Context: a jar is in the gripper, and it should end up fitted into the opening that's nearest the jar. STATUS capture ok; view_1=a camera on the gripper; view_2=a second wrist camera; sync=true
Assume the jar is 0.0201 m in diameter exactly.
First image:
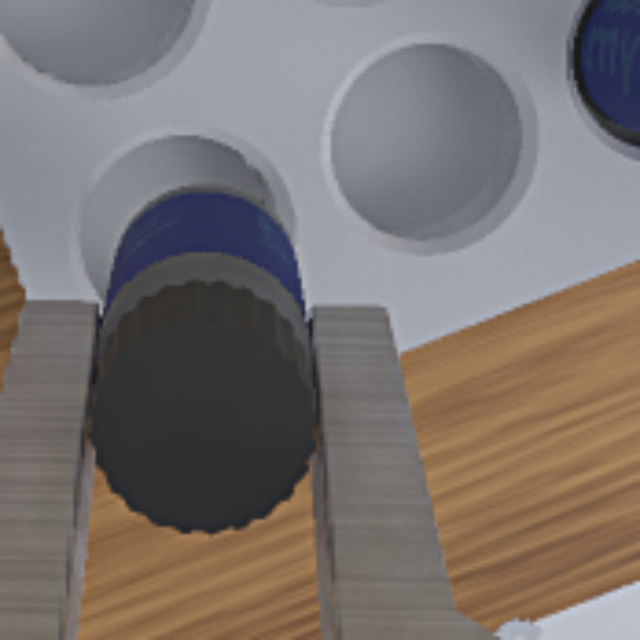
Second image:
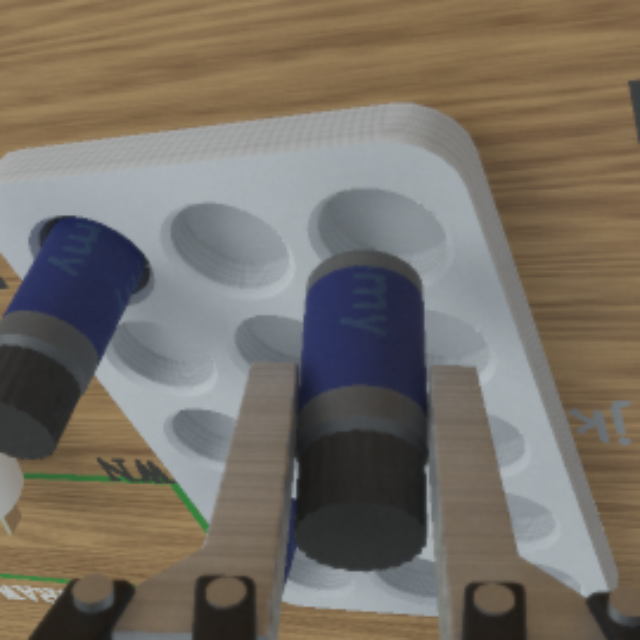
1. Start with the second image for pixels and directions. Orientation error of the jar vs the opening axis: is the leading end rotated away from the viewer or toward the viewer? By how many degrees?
5 deg away

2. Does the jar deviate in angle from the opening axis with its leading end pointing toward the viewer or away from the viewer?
away

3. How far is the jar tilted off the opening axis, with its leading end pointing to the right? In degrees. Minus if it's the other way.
-12

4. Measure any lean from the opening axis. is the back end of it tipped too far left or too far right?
right
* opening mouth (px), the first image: (183, 238)
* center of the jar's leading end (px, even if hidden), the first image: (205, 268)
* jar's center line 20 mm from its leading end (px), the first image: (204, 322)
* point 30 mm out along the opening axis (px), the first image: (243, 298)
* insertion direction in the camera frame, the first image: [-0.18, -0.17, 0.97]
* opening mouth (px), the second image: (379, 242)
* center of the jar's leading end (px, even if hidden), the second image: (364, 283)
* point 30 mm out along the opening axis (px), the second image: (339, 375)
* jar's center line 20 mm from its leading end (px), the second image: (363, 373)
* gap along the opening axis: 11 mm
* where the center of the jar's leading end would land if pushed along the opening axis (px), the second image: (378, 238)
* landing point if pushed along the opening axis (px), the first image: (185, 248)

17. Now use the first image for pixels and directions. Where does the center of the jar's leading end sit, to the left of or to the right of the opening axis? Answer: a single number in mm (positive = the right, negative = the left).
0

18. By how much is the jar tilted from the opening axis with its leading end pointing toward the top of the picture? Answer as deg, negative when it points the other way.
3

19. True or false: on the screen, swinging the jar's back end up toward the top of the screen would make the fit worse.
False
